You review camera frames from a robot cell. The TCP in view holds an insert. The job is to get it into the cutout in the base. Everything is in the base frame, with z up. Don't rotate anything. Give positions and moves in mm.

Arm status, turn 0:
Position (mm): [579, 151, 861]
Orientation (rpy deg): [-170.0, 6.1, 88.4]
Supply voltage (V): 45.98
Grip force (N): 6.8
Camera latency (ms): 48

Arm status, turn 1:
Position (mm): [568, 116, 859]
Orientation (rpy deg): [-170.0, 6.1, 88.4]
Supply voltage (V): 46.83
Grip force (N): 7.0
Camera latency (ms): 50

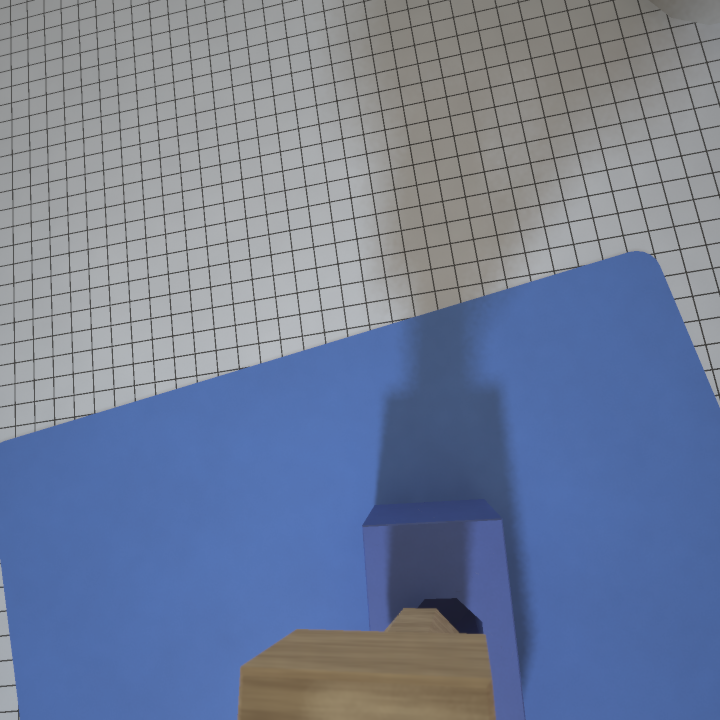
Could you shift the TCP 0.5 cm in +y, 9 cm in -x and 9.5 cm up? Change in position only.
[-90, 5, 95]
